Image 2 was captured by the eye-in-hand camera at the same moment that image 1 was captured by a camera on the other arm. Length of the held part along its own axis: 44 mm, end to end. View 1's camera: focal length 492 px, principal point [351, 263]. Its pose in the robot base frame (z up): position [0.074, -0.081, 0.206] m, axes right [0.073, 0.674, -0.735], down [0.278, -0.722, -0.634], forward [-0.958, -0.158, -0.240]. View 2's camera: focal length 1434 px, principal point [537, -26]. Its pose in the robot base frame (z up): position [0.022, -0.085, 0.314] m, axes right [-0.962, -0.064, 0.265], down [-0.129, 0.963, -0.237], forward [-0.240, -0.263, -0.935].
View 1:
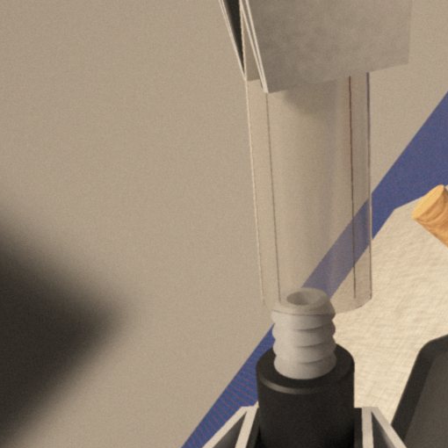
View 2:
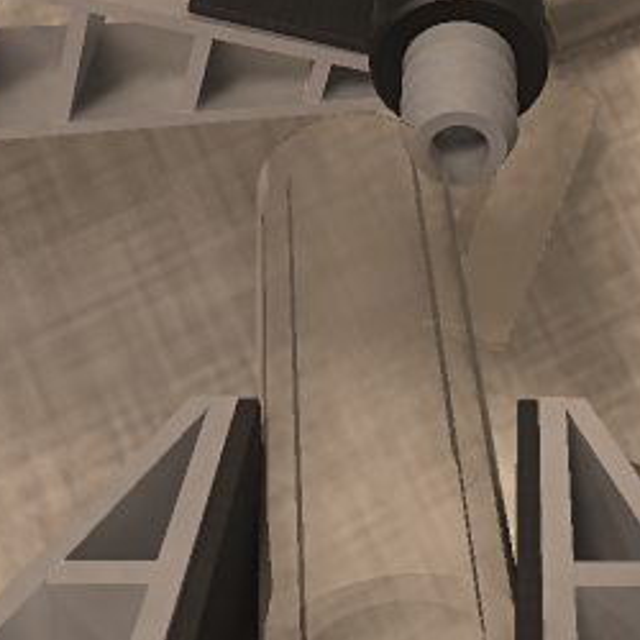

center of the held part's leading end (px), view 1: [317, 297]
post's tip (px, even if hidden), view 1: [302, 298]
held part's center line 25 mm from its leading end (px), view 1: [309, 123]
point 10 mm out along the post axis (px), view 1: [300, 242]
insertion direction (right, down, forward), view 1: [0.00, 0.93, 0.37]
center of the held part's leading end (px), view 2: [353, 186]
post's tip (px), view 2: [459, 149]
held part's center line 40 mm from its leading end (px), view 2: [389, 595]
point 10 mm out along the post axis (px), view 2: [458, 224]
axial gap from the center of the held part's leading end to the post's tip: 4.3 mm
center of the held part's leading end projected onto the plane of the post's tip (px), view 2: [356, 155]
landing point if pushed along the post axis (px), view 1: [318, 322]

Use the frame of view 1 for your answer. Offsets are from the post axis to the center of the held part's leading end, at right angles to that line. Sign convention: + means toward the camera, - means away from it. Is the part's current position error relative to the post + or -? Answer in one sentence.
The error is +.

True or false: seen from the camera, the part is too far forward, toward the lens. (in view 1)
True

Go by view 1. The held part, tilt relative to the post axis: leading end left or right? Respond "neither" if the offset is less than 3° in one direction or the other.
neither

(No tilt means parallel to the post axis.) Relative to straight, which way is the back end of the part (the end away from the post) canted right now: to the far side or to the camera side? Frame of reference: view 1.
Far side

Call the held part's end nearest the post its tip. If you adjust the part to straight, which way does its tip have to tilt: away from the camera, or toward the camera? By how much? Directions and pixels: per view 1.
Away from the camera, 7 degrees

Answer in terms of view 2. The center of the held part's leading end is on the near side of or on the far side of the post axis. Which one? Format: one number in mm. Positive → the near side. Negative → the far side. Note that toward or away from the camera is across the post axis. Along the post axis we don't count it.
-1.1

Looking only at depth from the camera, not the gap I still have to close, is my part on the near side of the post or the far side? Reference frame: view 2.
It's on the far side.

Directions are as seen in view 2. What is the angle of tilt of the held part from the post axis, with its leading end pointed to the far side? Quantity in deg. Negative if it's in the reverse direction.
0

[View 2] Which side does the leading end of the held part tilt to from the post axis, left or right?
left

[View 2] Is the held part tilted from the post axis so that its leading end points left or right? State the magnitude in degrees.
left, 7°
